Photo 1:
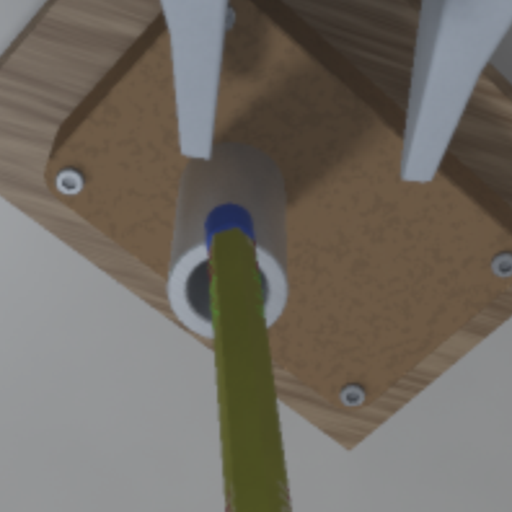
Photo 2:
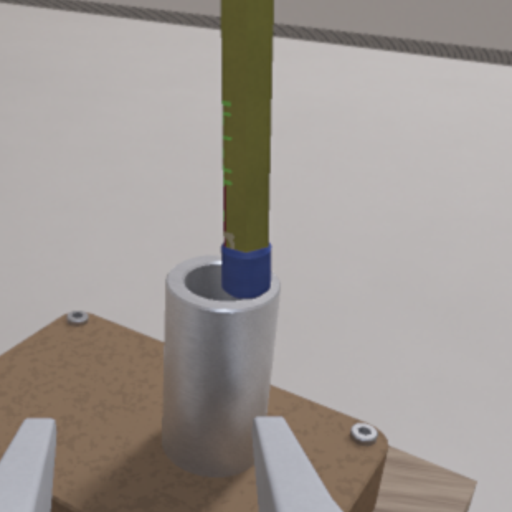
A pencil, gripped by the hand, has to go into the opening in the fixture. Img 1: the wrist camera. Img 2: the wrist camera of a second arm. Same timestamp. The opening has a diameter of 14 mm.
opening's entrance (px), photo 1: (227, 291)
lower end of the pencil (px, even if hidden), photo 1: (228, 221)
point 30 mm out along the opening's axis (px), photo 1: (222, 395)
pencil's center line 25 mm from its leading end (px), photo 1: (237, 305)
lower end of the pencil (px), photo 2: (246, 290)
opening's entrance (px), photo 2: (223, 280)
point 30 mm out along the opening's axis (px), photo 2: (234, 116)
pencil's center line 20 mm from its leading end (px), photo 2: (246, 168)
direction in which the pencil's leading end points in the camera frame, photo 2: [0.05, 0.85, 0.52]
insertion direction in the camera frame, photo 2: [-0.02, 0.86, 0.51]
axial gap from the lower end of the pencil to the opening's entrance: 8.3 mm
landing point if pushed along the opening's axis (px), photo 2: (242, 335)
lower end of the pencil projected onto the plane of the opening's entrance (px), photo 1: (229, 197)

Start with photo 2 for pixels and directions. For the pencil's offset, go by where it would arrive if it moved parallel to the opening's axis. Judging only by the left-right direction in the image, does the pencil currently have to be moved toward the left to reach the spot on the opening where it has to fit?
Yes

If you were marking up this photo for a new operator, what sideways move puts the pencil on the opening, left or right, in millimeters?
Left, 3.9 mm

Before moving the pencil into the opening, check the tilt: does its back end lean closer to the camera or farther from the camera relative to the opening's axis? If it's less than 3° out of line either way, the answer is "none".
none

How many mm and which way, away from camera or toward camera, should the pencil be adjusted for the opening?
17.6 mm away from the camera.

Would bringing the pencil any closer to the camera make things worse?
Yes

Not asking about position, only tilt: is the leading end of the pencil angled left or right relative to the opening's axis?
right

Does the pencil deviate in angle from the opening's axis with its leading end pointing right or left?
right

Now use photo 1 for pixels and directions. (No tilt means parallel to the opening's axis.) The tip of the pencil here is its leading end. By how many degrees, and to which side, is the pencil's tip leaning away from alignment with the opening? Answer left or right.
4 degrees, left

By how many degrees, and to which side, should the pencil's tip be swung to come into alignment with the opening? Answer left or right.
4 degrees, right
